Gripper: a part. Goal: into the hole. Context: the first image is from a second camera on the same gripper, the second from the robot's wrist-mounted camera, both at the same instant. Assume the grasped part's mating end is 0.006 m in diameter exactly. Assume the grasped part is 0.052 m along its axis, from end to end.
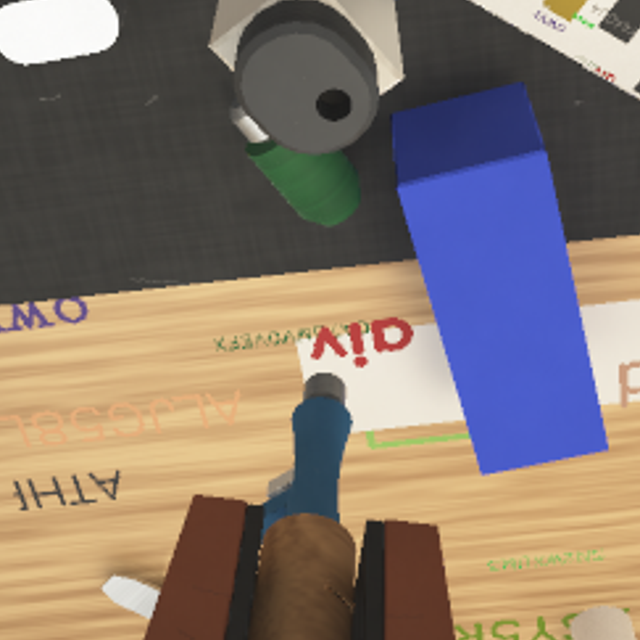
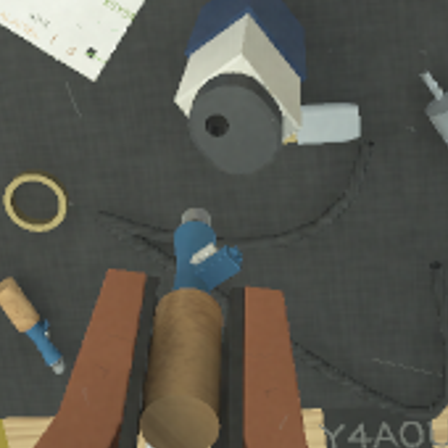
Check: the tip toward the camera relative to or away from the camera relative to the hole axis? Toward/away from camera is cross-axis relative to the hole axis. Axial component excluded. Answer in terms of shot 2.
Toward
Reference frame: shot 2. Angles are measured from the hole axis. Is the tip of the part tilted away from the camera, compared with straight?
No
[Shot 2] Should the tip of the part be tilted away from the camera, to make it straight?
Yes
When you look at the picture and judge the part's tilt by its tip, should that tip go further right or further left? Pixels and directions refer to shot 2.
The tip should go further right.
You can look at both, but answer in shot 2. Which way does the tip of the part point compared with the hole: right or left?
Left
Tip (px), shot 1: (325, 388)
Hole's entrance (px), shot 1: (334, 105)
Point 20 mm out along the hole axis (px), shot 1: (334, 160)
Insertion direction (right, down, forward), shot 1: [-0.01, -0.51, 0.86]
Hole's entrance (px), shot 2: (216, 125)
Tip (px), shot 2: (196, 219)
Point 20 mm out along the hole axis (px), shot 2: (210, 157)
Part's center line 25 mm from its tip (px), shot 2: (189, 301)
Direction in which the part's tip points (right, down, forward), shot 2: [0.03, -0.33, 0.94]
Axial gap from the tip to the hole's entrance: 66.7 mm
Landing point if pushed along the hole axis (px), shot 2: (222, 95)
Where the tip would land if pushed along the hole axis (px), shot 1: (326, 148)
